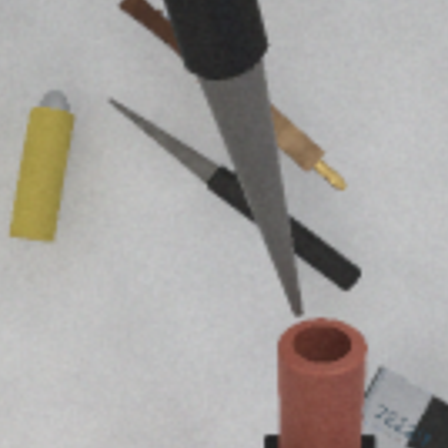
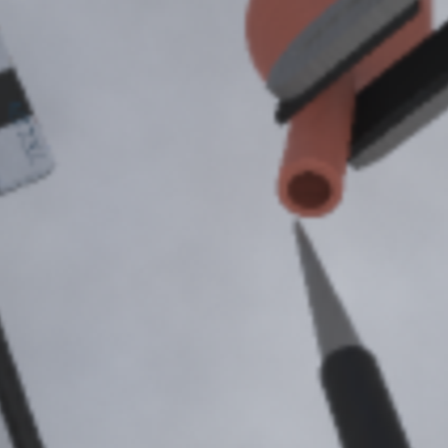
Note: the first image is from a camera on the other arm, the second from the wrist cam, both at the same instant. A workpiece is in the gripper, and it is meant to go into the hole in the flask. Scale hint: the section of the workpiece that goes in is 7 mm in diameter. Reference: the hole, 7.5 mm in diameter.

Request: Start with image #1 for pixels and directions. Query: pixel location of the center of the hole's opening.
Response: (322, 343)
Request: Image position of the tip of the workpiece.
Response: (298, 312)
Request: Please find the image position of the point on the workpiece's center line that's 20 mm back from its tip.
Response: (267, 202)
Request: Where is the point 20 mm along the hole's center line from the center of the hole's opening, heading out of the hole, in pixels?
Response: (324, 206)
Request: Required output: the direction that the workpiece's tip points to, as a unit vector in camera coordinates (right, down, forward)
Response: [0.17, 0.56, 0.81]
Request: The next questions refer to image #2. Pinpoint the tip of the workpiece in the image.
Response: (296, 223)
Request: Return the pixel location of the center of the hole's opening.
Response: (309, 190)
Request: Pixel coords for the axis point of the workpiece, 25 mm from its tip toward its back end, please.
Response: (325, 306)
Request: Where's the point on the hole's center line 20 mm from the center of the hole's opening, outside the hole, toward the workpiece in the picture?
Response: (298, 257)
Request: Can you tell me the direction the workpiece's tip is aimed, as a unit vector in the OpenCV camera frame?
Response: [-0.27, -0.63, 0.73]
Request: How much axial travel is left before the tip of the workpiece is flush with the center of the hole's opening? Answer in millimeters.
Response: 0 mm
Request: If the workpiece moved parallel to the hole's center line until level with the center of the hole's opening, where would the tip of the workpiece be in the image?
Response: (296, 222)
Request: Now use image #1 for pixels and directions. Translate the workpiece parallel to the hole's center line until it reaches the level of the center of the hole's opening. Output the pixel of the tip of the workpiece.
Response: (298, 314)
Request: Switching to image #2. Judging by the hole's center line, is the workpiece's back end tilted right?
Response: Yes
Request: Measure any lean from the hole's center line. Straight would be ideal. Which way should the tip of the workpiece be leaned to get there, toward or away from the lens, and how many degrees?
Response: Toward the lens, 4.1°
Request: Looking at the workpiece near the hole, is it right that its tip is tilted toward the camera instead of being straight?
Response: No
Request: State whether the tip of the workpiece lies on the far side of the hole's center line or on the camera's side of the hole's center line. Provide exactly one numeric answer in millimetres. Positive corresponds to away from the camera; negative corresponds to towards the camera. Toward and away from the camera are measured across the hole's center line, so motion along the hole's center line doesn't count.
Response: 7
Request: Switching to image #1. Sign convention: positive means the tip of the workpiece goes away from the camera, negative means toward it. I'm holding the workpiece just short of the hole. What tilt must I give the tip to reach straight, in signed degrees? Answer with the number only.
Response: -12.7
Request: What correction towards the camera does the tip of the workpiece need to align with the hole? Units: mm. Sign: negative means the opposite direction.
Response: 6
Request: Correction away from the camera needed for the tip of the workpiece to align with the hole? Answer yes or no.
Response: No
